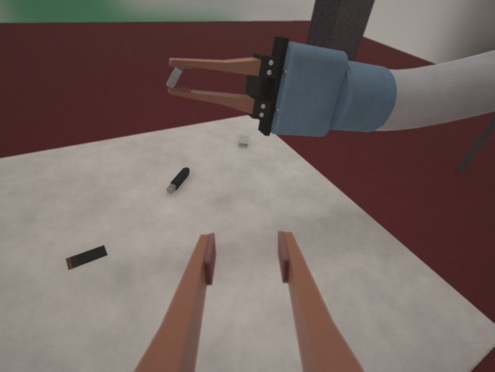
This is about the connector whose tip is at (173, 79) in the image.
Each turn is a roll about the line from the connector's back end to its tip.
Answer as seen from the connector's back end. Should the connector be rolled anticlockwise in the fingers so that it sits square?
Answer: no
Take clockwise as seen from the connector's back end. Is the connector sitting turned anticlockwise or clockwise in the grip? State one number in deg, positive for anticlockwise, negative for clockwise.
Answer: 25
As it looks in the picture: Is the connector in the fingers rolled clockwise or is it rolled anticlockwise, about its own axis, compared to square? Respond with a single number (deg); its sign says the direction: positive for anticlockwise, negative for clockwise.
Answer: -25
